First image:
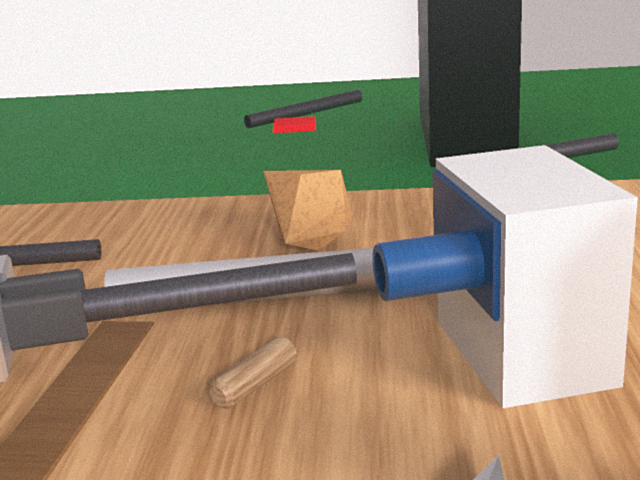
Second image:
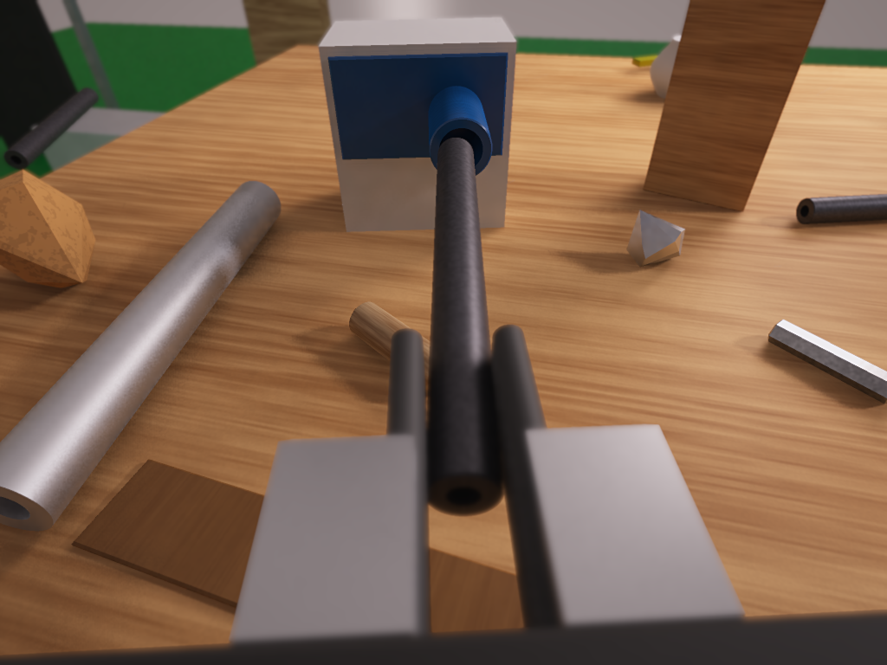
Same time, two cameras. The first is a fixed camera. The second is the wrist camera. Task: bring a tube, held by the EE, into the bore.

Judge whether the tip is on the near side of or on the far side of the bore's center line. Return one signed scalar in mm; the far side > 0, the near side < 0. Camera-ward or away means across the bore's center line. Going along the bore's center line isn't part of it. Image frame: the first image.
1.0

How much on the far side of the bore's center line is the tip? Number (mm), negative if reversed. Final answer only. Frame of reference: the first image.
1.0

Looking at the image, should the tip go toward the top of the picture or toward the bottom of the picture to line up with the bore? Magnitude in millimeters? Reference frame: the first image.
down, 2.3 mm

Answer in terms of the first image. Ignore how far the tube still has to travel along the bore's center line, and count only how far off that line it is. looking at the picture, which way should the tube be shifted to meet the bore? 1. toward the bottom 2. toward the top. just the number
1

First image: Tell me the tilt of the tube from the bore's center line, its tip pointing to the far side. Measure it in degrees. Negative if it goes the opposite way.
-2

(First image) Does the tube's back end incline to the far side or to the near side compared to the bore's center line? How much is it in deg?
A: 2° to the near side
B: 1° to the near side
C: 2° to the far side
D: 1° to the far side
C

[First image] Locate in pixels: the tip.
(353, 268)

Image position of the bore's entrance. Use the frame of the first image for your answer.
(379, 272)

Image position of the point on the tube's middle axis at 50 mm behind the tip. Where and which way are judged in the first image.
(189, 291)

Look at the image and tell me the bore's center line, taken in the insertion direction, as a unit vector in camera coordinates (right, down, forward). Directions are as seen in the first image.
[0.98, -0.13, 0.17]

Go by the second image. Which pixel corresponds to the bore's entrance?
(460, 150)

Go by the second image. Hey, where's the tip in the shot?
(455, 155)

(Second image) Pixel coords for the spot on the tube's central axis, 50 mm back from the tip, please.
(458, 257)

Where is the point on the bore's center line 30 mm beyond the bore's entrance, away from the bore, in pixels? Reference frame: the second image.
(467, 198)

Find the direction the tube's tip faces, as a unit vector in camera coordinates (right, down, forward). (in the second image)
[0.01, -0.66, 0.75]

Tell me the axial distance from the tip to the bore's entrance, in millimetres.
7.8 mm

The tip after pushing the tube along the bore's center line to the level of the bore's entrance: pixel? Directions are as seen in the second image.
(454, 144)

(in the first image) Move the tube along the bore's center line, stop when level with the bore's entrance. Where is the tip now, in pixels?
(378, 264)
